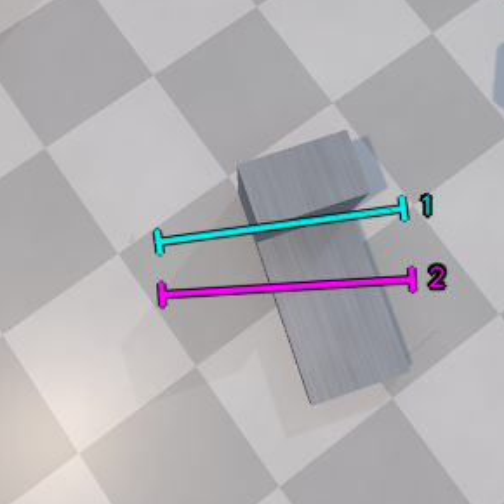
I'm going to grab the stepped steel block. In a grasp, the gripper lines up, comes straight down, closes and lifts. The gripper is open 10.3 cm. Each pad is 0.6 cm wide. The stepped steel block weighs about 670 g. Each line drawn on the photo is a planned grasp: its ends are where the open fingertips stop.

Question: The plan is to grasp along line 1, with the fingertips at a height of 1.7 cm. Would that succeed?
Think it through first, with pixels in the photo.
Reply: Open fingertips: (158, 242) and (403, 208)
Way in: clear.
The fingers overlap it by 3.2 cm from their tips.
Width at the pads: 4.4 cm
Once gripped, the pads press on it about 5° from head-on.
Weight: about 670 g
Center of mass: (310, 236), 0.6 cm horizontally from the middle of where it's gripped
The pads can hold that.
Answer: Yes
